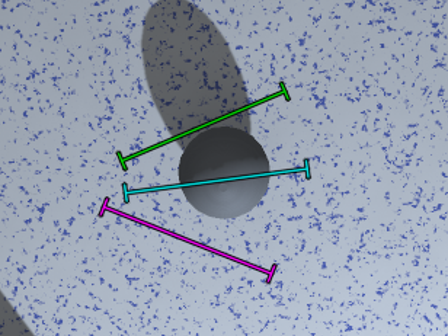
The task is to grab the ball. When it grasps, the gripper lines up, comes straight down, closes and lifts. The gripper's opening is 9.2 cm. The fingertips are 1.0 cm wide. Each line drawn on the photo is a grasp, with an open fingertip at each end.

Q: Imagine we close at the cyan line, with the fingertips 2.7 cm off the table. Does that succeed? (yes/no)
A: yes
